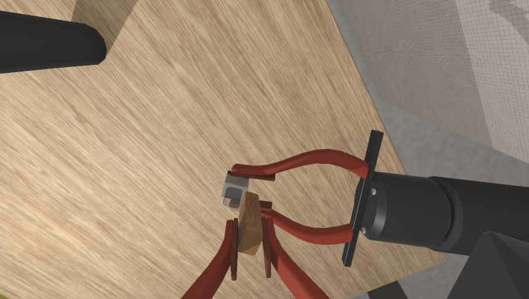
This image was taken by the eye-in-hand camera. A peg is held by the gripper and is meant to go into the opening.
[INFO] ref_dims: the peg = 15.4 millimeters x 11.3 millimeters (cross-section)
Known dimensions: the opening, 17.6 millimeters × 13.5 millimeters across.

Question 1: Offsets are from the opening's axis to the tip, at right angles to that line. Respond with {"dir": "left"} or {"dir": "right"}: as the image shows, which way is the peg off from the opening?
{"dir": "right"}

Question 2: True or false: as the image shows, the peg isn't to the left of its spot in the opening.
True

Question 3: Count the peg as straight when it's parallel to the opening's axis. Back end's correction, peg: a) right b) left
b

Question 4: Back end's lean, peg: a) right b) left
a

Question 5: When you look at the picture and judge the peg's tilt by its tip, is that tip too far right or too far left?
The tip is too far left.

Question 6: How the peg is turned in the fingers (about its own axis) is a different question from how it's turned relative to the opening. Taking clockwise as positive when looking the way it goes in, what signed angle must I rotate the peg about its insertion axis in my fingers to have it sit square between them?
-22.6°

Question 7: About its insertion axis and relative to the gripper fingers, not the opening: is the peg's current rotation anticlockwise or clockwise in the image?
clockwise

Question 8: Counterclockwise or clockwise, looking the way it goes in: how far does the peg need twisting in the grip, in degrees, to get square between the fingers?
counterclockwise, 22.6 degrees

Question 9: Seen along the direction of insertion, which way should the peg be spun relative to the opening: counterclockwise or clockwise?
It should be spun counterclockwise.
